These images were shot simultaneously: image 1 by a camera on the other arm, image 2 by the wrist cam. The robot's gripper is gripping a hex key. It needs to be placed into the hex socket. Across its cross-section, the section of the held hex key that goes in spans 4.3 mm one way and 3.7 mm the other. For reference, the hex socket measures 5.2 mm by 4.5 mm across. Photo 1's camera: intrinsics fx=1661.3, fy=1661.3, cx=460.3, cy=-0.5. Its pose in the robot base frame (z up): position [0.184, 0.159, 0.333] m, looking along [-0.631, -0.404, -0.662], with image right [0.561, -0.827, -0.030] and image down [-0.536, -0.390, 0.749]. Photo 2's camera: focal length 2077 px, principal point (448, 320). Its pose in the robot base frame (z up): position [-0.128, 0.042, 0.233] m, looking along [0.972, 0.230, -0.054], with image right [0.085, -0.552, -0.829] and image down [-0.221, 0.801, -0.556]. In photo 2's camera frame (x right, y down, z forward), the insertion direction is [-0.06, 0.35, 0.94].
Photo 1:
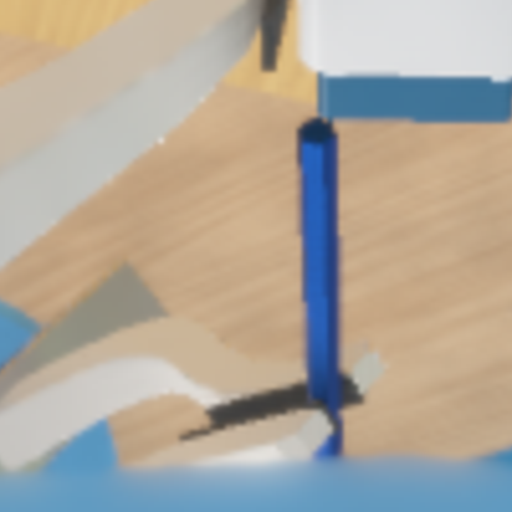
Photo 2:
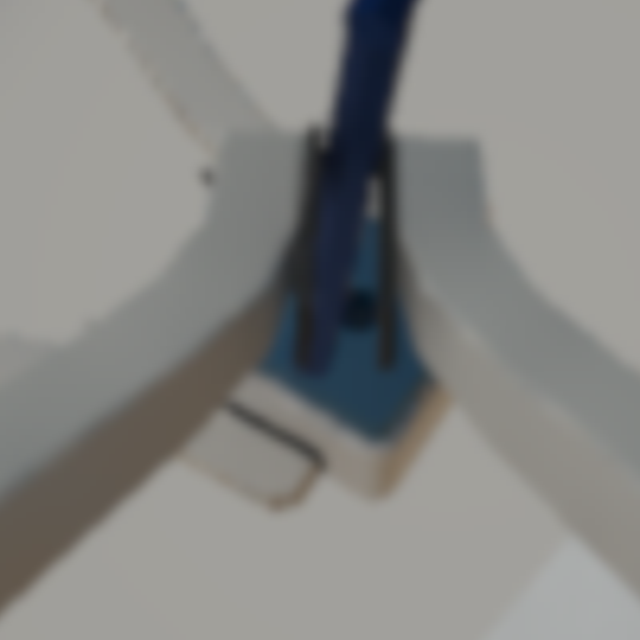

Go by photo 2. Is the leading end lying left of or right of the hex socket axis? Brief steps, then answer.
Leading end at (311, 359), hex socket at (359, 309)
Gap along the axis ≈ 10.2 mm
Pushed straight in, it lands at (311, 393)
Its miss has a component of 46.0 px left
Scale that way ≈ 9.97 px/mm
Offset = 46.0 / 9.97 = 4.6 mm
=> left
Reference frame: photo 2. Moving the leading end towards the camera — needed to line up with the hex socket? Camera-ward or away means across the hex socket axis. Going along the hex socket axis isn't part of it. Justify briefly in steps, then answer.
Photo 2: leading end at (311, 359), hex socket at (359, 309)
Photo 1: leading end at (317, 129), hex socket at (417, 61)
Let g be the gap along the axis, d the offset away from photo 2's camera, and s the offset to the right in photo 2
s ≈ -4.6 mm
In photo 2 it looks -4.9 mm out along the axis: 0.35 g + 0.94 d + 0.03 s = -4.9
In photo 1 it looks 7.3 mm out along the axis: 0.77 g + 0.34 d - 0.53 s = 7.3
Solving: g = 10.2 mm, d = -8.9 mm
=> no
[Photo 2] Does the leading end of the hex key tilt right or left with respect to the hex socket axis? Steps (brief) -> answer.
Leading end at (311, 359)
50 mm back along its center line: (351, 162)
If it were straight, that would be at (307, 133)
The difference has a component of 44.9 px right
At about 13.85 px/mm, that's 44.9 / 13.85 = 3.2 mm
Its tail end leans asin(3.2 / 50) = 4° that way, so its leading end points left
=> left
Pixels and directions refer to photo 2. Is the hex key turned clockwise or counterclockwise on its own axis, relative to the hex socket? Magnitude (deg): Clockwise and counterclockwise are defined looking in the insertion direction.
Hard to tell from this view: probably between 5 degrees counterclockwise and 40 degrees counterclockwise. I'd look again from closer, or from another side.
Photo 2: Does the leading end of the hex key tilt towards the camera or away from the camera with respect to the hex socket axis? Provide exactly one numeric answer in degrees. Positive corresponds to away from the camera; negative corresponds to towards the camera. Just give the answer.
+2
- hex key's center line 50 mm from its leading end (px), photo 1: (324, 414)
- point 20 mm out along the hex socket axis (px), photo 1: (413, 207)
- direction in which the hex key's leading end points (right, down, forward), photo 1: [0.04, -0.75, -0.66]
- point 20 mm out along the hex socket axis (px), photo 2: (362, 233)
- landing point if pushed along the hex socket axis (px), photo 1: (315, 52)
